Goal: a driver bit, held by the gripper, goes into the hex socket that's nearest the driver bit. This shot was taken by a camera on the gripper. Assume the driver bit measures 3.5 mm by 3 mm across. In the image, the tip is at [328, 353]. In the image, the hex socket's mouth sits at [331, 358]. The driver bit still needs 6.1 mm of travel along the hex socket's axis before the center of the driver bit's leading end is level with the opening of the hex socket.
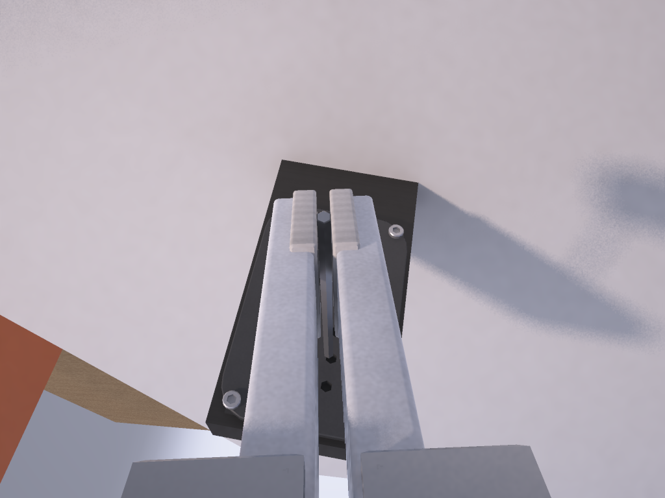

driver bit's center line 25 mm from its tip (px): [327, 322]
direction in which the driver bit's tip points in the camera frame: [0.01, 0.54, 0.84]
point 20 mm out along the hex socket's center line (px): [334, 336]
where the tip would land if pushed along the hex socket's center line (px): [327, 360]
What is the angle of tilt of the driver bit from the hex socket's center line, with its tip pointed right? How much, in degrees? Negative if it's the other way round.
4
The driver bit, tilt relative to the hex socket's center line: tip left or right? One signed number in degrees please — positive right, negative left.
4
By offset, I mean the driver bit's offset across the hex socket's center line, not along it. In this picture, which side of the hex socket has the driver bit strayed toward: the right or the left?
It has strayed toward the left.
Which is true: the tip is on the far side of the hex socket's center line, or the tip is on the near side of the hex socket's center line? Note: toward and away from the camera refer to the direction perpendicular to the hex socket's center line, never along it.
near side
